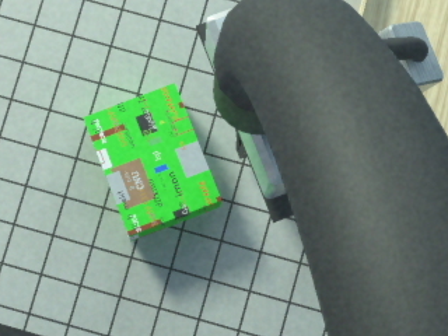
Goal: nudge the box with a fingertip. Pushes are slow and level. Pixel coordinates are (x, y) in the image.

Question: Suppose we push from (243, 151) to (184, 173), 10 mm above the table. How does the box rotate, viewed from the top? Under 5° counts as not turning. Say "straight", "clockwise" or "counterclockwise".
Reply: clockwise
